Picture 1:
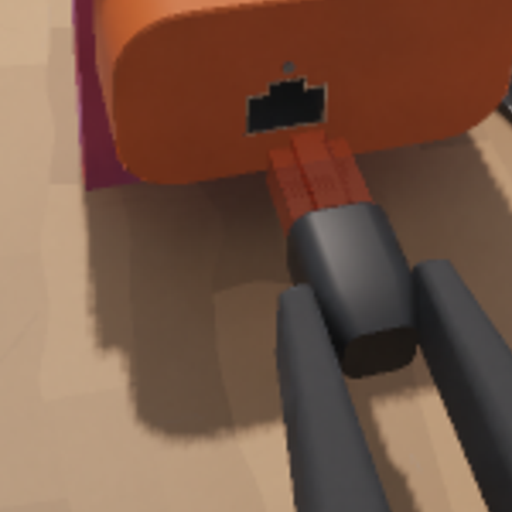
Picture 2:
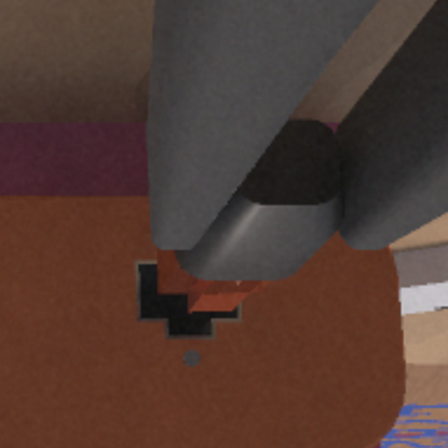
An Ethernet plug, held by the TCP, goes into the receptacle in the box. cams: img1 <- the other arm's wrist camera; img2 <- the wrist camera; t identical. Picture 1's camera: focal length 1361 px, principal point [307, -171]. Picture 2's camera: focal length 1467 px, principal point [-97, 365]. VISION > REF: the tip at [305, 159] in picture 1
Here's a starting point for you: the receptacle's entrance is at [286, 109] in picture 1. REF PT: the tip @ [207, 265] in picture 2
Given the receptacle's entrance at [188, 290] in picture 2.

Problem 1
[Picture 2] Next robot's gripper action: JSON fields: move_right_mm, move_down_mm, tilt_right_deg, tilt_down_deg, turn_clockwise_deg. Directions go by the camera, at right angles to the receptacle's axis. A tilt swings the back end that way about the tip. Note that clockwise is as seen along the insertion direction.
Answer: {"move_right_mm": 0.0, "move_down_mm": 0.1, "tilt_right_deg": 0, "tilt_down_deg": 0, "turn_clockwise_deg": 0}
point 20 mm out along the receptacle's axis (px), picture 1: [323, 204]
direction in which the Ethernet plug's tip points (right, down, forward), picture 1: [-0.27, -0.50, 0.82]
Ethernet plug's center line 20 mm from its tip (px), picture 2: [249, 211]
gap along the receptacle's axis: 10.8 mm
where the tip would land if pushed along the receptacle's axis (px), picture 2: [188, 290]
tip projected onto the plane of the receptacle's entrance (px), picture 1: [286, 109]
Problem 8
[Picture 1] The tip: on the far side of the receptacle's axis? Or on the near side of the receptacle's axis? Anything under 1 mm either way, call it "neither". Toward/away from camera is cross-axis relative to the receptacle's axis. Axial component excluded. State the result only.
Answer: neither
